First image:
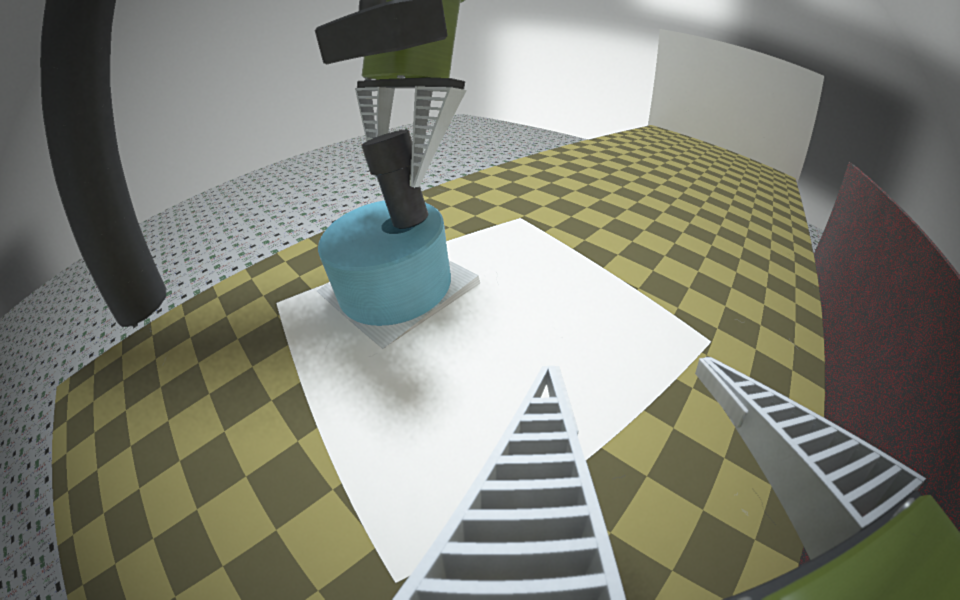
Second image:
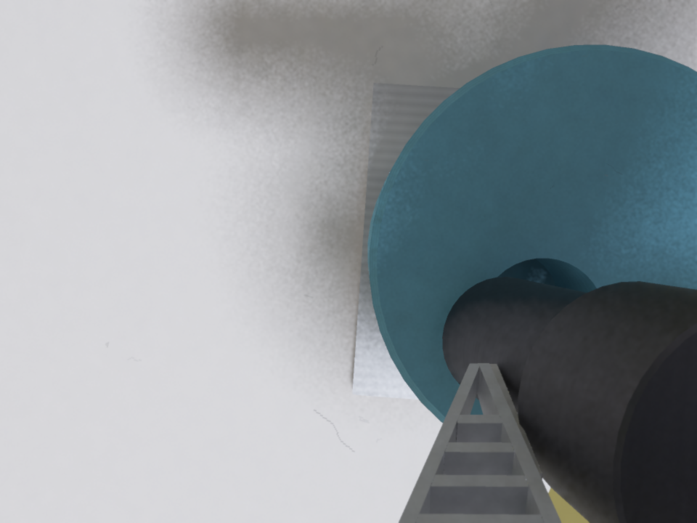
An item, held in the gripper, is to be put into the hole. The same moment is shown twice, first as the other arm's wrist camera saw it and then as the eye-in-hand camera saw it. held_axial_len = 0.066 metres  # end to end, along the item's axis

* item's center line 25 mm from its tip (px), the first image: [401, 190]
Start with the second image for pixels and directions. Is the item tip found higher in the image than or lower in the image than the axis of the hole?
lower
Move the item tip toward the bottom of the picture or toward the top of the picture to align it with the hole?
up
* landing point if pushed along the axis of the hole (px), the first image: [412, 225]
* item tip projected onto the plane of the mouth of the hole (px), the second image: [494, 334]
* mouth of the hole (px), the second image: [541, 320]
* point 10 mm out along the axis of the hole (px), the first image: [397, 212]
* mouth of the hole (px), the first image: [399, 223]
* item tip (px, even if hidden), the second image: [498, 337]
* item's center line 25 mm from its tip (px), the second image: [556, 364]
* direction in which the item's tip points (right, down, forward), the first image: [0.20, 0.79, 0.58]
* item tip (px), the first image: [411, 221]
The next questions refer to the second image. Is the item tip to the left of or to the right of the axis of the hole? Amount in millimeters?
10.7 mm left
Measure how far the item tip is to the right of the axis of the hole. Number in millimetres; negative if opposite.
-10.7
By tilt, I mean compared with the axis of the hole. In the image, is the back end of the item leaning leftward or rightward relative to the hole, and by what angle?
Rightward, 11°
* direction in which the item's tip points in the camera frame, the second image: [-0.16, -0.06, 0.99]
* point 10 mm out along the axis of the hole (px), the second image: [556, 328]
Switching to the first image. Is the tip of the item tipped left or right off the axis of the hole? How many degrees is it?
7° right
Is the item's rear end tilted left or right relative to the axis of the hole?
left
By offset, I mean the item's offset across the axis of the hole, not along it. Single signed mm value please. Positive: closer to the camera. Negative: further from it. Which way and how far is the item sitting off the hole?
6.5
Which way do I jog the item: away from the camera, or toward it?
away
